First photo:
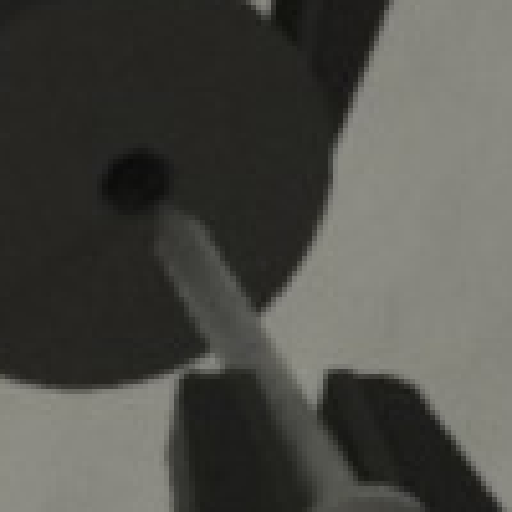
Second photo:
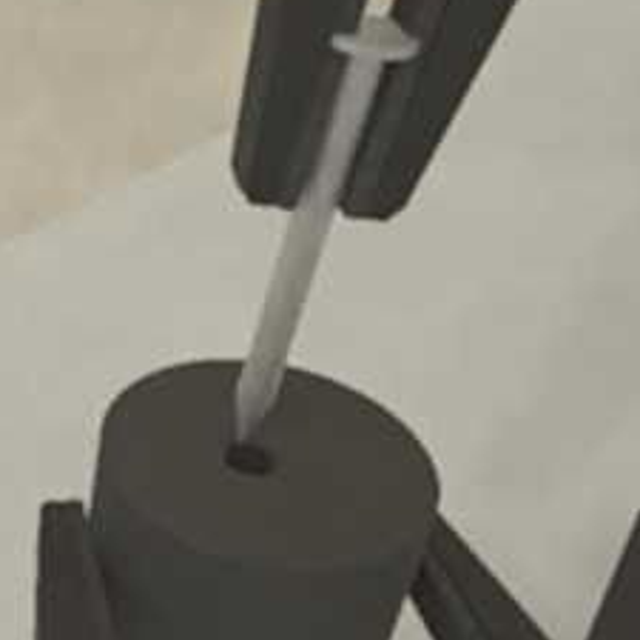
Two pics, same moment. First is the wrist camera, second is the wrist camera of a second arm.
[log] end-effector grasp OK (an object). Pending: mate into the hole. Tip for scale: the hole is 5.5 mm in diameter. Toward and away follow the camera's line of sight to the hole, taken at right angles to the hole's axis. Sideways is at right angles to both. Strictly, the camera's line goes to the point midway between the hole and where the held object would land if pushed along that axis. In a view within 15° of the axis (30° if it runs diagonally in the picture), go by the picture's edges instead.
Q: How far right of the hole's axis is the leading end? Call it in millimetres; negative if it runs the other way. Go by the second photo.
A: -1.4

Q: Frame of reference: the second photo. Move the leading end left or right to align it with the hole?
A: Right

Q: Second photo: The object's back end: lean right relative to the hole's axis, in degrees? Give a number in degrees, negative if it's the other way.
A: 4

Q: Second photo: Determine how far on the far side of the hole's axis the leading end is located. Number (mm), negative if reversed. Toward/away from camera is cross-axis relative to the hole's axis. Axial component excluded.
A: 0.3
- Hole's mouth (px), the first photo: (137, 185)
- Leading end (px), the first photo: (158, 203)
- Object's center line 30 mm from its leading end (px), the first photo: (283, 415)
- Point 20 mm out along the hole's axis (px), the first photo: (233, 313)
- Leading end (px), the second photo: (241, 440)
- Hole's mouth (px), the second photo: (250, 456)
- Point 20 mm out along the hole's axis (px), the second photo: (288, 298)
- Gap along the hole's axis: 1.7 mm
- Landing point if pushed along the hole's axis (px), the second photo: (238, 452)
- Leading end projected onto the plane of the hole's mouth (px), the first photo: (150, 194)

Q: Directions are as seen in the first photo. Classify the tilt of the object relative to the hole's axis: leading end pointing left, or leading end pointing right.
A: Right

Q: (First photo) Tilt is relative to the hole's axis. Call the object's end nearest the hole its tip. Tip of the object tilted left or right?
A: Right

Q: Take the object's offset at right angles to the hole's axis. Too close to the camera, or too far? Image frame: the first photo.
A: Too far.

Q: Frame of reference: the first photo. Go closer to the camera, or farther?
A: Closer.
